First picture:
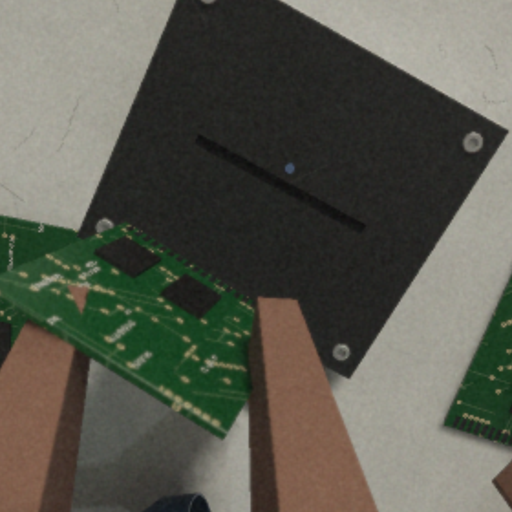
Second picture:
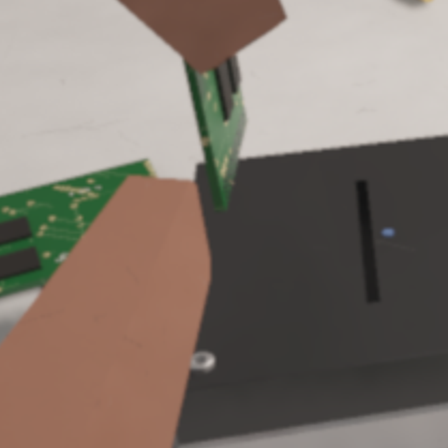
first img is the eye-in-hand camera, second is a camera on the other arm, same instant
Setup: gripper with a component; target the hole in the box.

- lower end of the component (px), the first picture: [206, 276]
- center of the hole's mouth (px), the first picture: [281, 184]
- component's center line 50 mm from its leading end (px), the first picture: [114, 352]
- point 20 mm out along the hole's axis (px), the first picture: [273, 203]
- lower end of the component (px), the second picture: [233, 163]
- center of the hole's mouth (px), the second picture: [366, 236]
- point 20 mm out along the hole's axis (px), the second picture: [351, 142]
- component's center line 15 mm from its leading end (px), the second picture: [216, 82]
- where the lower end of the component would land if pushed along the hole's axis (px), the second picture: [250, 236]
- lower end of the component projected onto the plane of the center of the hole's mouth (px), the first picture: [218, 256]
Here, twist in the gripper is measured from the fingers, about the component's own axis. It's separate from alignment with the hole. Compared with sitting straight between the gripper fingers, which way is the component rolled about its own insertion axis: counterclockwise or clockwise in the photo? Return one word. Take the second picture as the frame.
clockwise
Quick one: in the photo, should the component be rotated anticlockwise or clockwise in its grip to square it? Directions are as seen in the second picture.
It should be rotated anticlockwise in its grip.
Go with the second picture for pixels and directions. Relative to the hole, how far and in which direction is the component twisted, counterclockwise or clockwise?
It's twisted 1.9° clockwise.
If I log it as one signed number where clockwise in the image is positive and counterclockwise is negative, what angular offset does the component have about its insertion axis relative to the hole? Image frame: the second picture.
1.9°
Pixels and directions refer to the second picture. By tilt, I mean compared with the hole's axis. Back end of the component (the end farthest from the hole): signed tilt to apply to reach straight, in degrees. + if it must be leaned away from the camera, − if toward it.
-7.0°
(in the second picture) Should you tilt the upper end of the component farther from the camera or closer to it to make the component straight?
closer
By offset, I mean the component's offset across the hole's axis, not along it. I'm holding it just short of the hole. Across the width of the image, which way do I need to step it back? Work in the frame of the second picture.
To the right.
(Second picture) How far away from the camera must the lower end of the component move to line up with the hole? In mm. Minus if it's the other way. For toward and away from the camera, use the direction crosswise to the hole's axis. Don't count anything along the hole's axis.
-6.9
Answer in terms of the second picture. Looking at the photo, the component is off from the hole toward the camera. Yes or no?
No
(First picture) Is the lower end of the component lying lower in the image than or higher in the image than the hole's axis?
lower
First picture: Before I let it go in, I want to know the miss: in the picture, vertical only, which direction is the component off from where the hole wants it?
Down
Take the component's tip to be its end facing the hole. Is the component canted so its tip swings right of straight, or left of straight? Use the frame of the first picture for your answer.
Right
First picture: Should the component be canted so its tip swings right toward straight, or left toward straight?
Left
